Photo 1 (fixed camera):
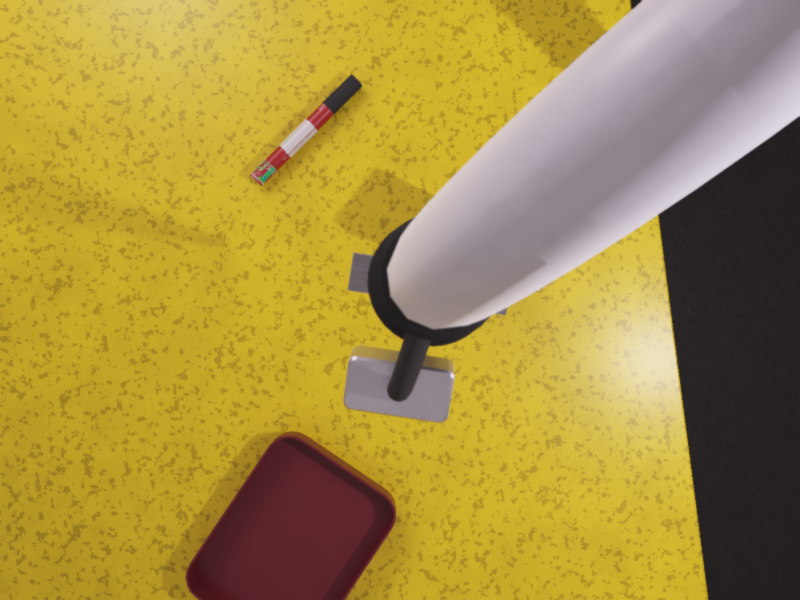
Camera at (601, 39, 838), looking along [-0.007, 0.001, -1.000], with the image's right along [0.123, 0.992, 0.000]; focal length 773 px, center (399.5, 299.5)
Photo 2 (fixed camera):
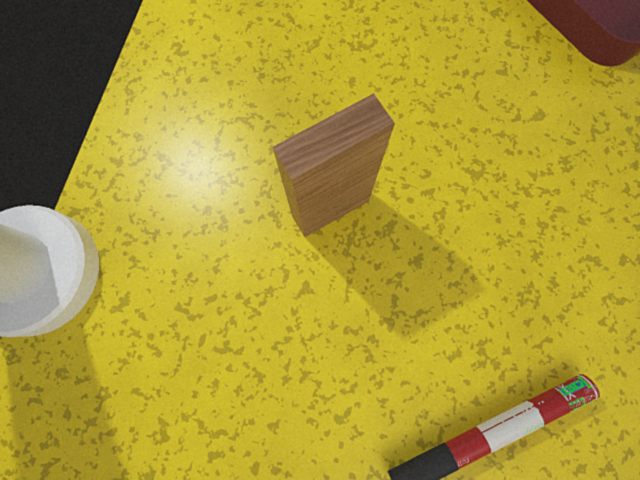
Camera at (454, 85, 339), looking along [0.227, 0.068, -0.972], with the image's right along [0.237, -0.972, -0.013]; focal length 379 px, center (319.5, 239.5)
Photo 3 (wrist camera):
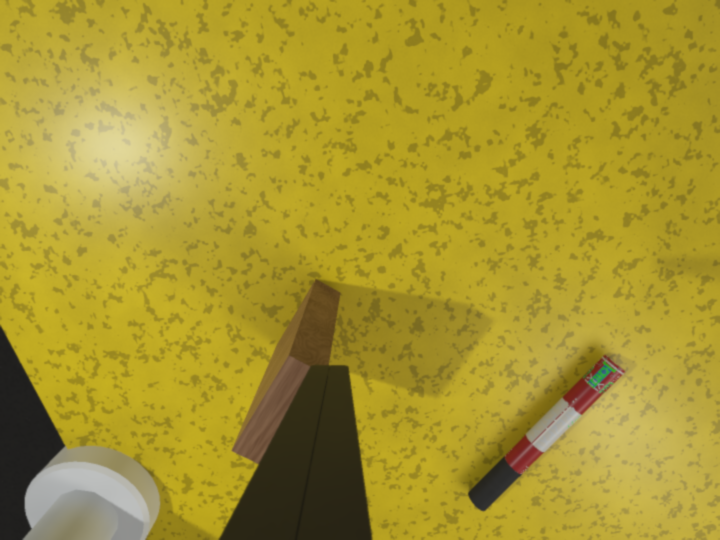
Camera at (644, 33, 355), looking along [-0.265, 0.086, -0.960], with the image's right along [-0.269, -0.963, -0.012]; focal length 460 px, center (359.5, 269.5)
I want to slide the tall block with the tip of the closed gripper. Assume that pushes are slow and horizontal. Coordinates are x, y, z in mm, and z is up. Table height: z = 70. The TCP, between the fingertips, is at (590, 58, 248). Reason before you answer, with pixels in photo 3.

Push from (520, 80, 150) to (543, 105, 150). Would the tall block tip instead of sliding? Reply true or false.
Center of mass: (295, 357)
Path: (343, 407) to (281, 379)
The push is 80 mm up, and the edge of the base is 9 mm past the center of mass.
Tipping takes table friction over about 0.1, and most tables have more.
Answer: true
